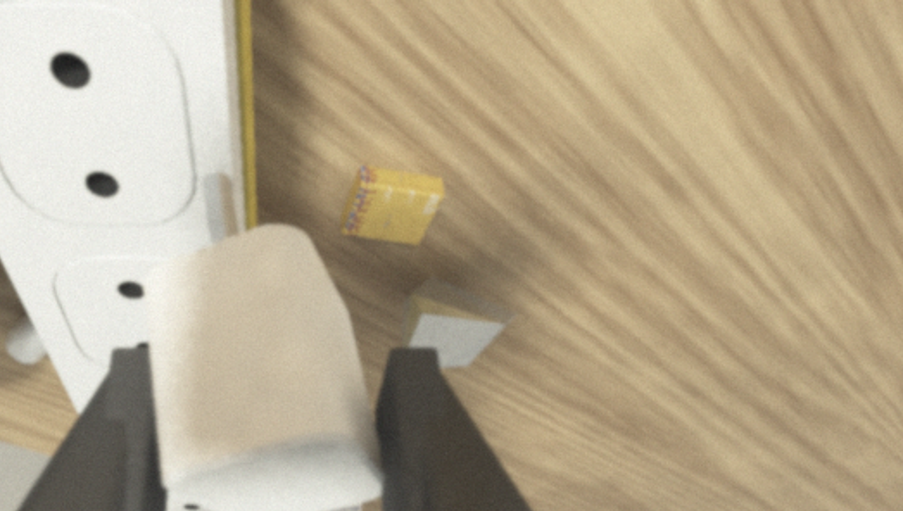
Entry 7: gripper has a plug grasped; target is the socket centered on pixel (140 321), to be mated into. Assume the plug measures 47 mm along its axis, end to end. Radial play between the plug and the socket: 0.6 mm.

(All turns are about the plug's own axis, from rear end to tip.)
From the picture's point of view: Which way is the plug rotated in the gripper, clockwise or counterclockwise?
Counterclockwise
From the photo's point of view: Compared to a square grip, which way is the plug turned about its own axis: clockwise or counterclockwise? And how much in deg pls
Counterclockwise, 20°
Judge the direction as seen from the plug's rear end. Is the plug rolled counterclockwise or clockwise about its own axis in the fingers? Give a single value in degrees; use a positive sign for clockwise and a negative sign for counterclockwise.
-20
